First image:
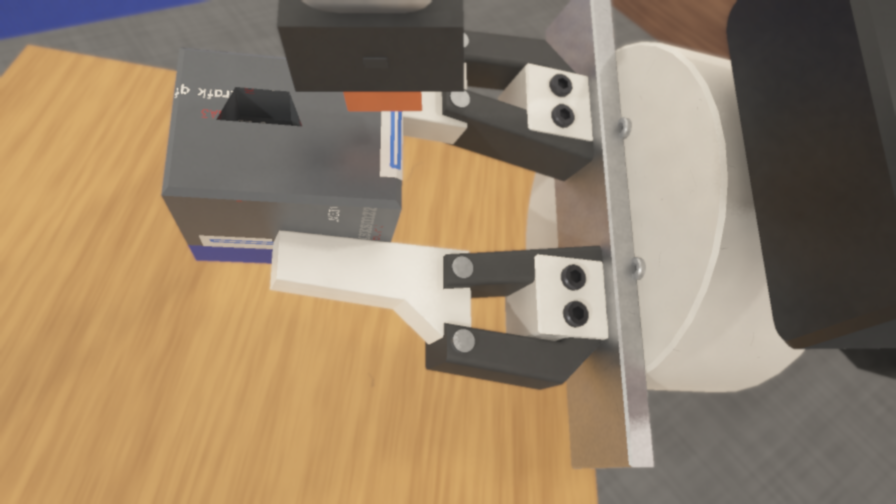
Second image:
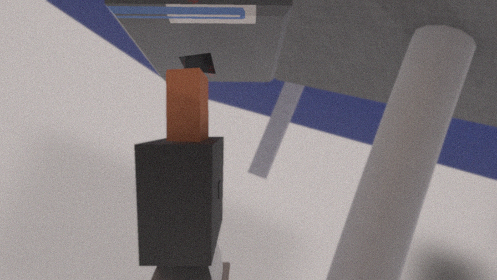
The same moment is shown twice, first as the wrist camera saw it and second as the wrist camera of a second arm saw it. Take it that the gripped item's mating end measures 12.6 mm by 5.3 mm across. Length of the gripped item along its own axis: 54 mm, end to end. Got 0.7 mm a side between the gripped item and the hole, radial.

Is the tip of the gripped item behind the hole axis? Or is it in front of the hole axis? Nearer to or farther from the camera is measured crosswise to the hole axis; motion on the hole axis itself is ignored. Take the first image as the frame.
In front

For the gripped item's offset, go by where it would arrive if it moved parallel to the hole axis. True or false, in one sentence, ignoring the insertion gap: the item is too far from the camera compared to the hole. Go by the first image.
False, it is not too far from the camera.

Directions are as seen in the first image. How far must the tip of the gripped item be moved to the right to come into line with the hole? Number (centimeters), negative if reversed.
-2.13

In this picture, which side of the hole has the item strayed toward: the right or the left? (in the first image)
It has strayed toward the right.

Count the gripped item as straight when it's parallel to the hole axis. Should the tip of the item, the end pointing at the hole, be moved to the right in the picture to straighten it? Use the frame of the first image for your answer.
No

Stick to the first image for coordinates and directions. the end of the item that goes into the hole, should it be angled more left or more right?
left

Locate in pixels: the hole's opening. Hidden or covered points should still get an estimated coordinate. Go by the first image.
[261, 106]

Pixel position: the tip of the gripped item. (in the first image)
[385, 98]

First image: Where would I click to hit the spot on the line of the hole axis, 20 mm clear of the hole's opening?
[251, 40]

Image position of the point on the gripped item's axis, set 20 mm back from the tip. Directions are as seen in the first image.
[375, 27]

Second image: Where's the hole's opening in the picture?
[197, 64]

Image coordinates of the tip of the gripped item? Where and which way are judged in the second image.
[187, 72]

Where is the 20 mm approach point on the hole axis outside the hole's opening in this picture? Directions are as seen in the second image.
[195, 156]

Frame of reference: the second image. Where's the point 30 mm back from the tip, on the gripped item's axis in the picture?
[188, 257]

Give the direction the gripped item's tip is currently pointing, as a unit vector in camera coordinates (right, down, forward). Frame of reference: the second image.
[0.00, -1.00, -0.05]

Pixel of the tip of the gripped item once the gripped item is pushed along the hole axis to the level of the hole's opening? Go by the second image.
[189, 23]

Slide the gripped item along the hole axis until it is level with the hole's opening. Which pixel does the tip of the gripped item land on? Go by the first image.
[381, 121]

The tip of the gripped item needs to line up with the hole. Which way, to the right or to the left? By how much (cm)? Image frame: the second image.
Right, 0.18 cm

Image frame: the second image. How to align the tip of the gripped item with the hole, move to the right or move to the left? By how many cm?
Right, 0.18 cm
